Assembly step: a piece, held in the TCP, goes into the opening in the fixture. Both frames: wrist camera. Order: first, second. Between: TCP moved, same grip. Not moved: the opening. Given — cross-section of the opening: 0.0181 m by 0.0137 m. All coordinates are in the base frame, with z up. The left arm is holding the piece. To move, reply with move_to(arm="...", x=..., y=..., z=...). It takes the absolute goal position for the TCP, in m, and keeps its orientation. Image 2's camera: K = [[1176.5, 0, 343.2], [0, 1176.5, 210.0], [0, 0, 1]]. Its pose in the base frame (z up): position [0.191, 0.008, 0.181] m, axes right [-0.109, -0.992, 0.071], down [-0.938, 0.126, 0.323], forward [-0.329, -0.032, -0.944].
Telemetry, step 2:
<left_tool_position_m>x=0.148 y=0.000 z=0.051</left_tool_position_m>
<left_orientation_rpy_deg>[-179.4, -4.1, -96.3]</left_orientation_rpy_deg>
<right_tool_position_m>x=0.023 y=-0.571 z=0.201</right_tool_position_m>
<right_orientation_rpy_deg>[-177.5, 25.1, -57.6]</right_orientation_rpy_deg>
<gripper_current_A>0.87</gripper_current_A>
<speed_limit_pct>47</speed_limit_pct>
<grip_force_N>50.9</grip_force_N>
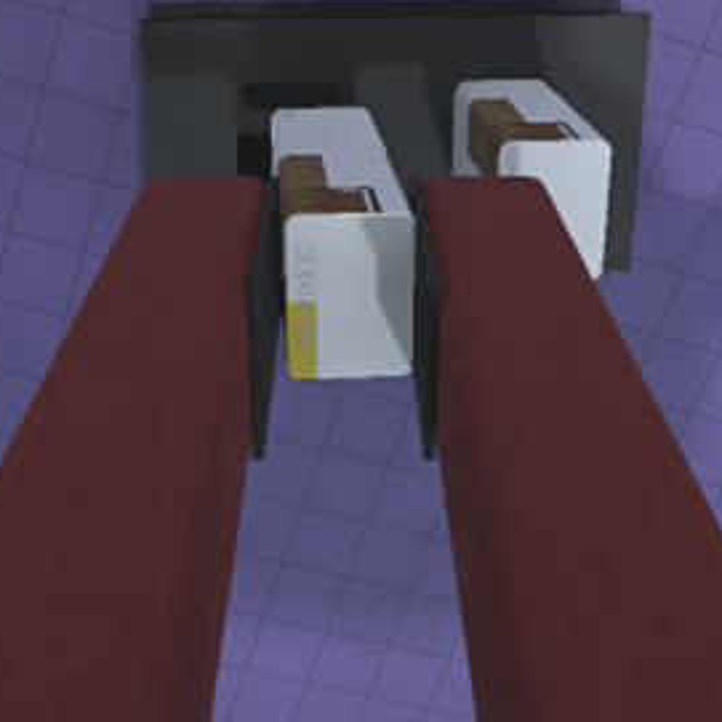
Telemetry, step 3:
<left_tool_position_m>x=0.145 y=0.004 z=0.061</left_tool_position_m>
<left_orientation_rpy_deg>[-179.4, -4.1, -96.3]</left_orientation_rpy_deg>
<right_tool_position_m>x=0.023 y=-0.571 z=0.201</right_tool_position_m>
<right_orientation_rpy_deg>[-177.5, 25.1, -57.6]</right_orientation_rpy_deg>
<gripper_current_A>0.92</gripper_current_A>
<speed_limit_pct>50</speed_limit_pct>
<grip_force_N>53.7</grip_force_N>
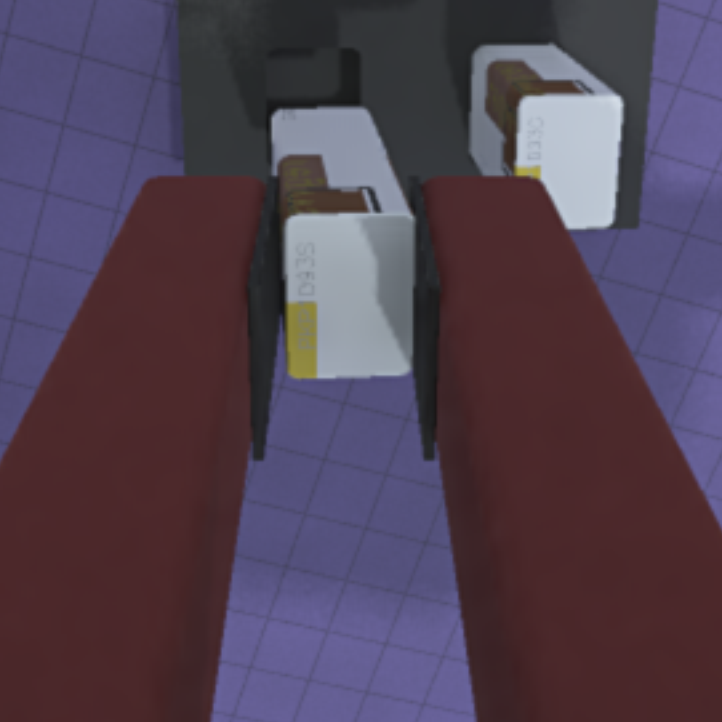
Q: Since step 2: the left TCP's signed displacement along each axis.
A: x=-0.003 y=0.004 z=0.010
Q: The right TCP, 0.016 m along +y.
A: move_to(arm="right", x=0.023, y=-0.555, z=0.201)
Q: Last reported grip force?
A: 53.7 N
